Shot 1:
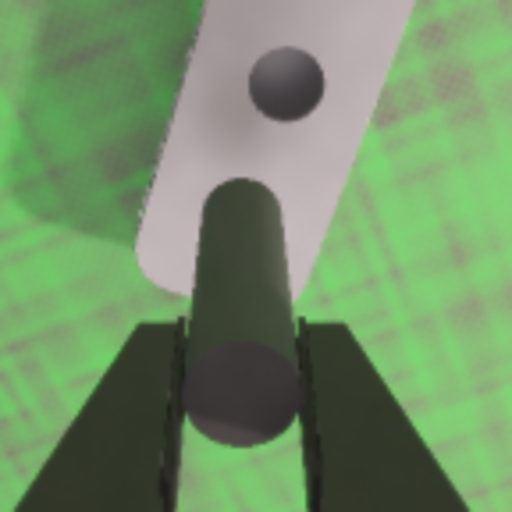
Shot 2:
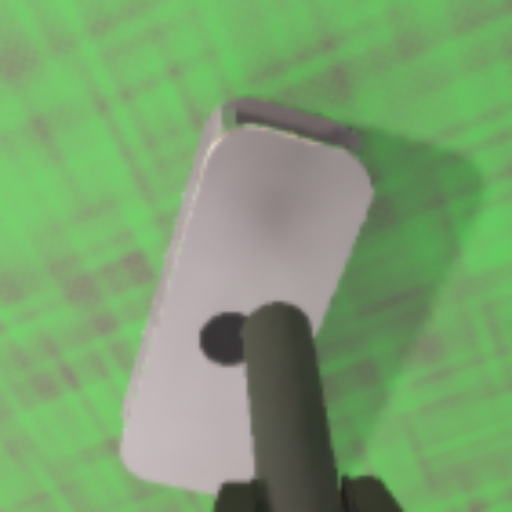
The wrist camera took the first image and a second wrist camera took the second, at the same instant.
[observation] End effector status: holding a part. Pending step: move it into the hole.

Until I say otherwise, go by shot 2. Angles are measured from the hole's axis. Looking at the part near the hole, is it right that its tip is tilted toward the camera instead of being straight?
Yes
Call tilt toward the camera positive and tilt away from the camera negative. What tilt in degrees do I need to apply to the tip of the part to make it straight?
-3°
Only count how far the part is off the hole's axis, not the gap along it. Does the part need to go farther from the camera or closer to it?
Farther from the camera, by 15 mm.
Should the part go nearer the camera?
No
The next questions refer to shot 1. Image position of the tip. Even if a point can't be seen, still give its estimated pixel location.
(241, 216)
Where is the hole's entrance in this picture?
(286, 85)
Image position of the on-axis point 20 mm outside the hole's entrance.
(292, 117)
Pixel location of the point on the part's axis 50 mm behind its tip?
(241, 351)
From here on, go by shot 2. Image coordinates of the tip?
(276, 332)
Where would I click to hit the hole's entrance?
(230, 339)
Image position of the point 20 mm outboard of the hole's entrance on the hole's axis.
(233, 391)
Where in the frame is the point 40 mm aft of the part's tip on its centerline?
(295, 469)
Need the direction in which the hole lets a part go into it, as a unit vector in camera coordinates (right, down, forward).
[-0.02, -0.66, 0.75]
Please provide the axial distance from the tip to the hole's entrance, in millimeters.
24 mm
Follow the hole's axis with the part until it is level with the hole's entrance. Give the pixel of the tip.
(269, 272)
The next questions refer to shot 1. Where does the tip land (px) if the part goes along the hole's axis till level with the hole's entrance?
(240, 169)
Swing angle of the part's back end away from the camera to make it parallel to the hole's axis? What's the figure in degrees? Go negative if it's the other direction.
3
